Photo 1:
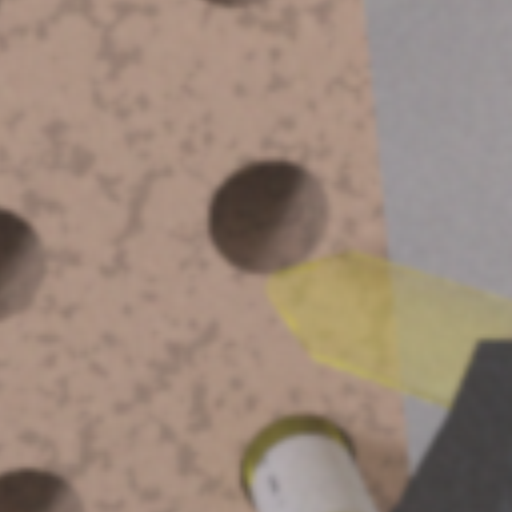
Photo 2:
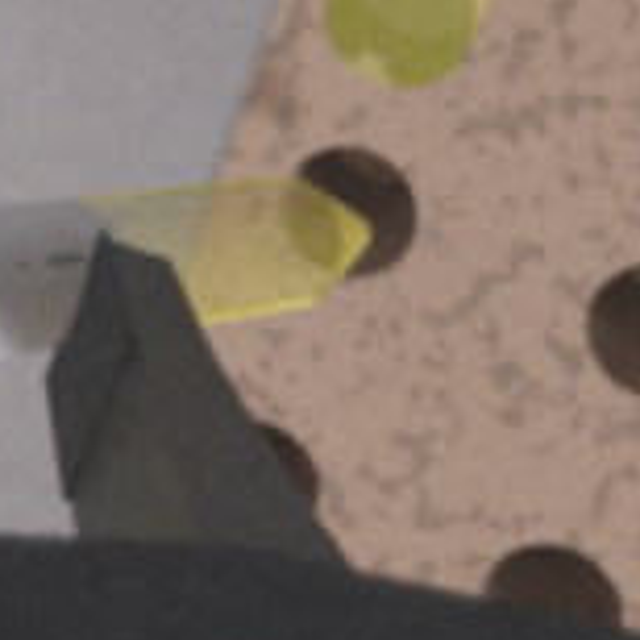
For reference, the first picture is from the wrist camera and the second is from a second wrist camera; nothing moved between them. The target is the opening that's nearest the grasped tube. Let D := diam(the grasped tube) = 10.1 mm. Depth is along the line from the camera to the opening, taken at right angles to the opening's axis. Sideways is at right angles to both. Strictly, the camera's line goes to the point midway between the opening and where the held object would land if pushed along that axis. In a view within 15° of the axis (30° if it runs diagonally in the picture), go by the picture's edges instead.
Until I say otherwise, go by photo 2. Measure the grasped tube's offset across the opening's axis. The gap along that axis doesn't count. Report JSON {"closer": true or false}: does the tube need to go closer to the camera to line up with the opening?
{"closer": false}
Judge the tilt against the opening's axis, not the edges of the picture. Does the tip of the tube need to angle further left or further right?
Further left
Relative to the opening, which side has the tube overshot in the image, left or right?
Right
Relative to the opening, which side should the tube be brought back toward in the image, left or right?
Left
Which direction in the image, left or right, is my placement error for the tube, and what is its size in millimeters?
Right, 1.3 mm
